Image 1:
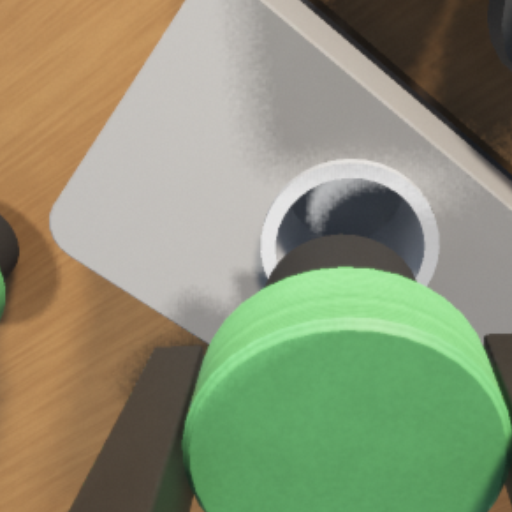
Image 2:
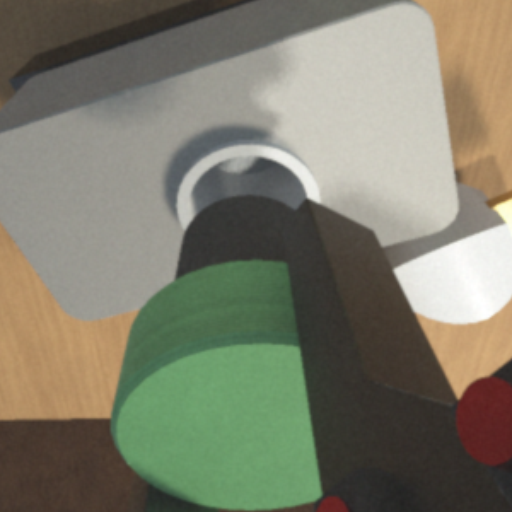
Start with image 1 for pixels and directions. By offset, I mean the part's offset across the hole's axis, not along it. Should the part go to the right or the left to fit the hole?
It should go to the right.
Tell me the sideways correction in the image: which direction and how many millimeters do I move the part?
Right, 2.1 mm
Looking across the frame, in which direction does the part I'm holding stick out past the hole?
To the left.
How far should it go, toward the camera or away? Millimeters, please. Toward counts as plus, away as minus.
+2.1 mm
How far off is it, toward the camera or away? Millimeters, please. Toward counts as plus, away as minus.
-2.1 mm
